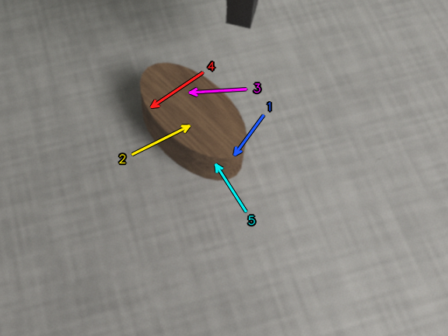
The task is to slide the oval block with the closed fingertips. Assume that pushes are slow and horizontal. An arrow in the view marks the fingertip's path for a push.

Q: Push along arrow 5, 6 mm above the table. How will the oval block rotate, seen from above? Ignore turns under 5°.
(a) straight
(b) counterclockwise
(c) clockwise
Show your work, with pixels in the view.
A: The push goes from (245, 211) to (216, 164).
In the view, it goes mostly up.
The center of mass is at (191, 121). Projected to the push's height, it's at (191, 127).
The push's line passes through the center of mass.
Pushing up, through the center of mass, slides it with almost no turn.
Answer: a
